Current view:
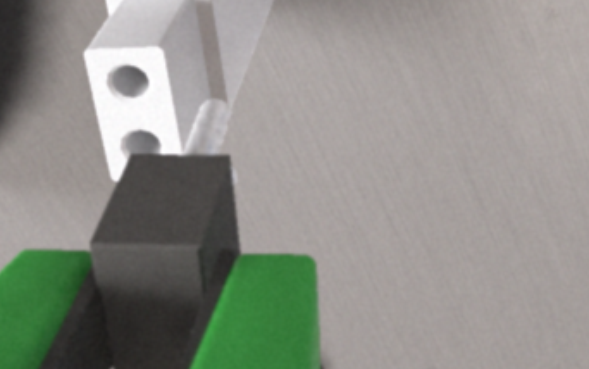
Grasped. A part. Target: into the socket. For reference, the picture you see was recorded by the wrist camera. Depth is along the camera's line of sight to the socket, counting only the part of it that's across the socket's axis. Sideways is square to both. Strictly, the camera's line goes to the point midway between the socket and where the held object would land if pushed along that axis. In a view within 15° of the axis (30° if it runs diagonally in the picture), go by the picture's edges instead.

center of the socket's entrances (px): (136, 116)
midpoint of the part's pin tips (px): (219, 144)
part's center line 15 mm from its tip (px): (189, 233)
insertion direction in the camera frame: [0.00, -0.47, 0.88]
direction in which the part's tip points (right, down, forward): [0.00, -0.51, 0.86]
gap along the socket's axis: 5.4 mm
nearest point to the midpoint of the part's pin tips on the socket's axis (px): (122, 141)
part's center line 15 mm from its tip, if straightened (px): (187, 226)
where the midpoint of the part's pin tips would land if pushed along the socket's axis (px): (229, 118)
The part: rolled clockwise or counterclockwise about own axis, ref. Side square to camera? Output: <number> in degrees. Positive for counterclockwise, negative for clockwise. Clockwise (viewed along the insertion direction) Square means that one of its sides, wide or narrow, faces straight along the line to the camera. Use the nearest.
21
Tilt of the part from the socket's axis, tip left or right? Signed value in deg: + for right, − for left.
-1
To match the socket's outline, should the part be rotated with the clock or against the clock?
against
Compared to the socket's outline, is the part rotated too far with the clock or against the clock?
with
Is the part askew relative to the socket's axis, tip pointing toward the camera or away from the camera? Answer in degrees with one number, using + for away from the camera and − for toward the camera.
-3
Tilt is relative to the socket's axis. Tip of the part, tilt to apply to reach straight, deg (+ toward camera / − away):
-3°
